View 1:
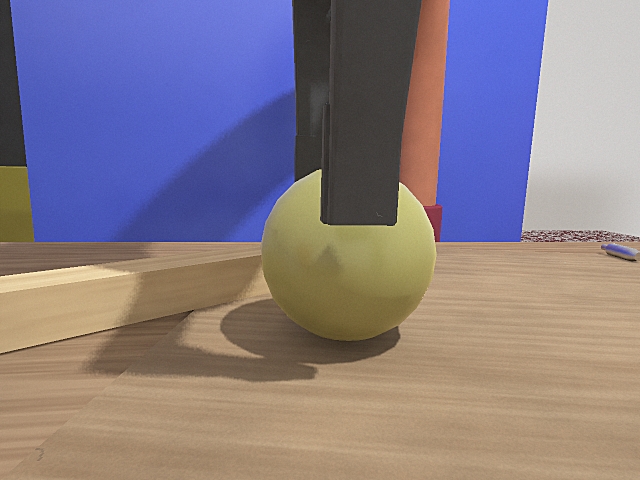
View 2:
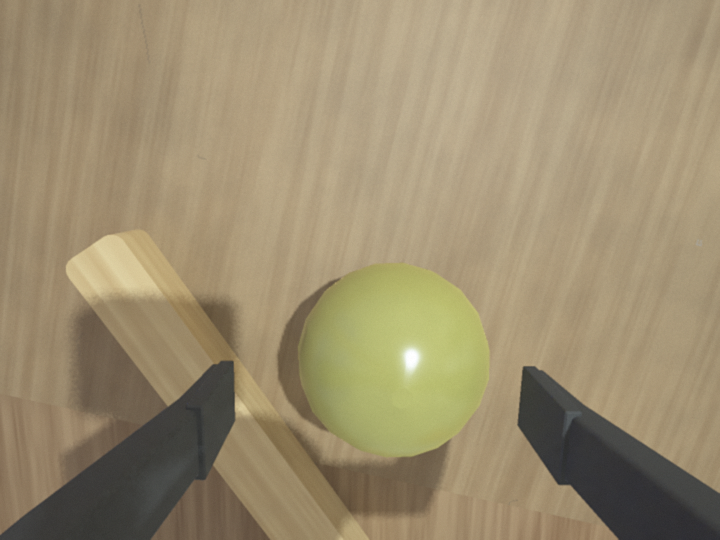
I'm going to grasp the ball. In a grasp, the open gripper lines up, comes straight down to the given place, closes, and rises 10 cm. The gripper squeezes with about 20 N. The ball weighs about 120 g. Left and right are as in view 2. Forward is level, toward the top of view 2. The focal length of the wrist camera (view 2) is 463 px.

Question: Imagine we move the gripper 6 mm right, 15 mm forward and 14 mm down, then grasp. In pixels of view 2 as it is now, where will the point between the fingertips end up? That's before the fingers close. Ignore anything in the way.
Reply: (392, 338)

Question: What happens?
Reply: It's held firmly, and lifts cleanly.
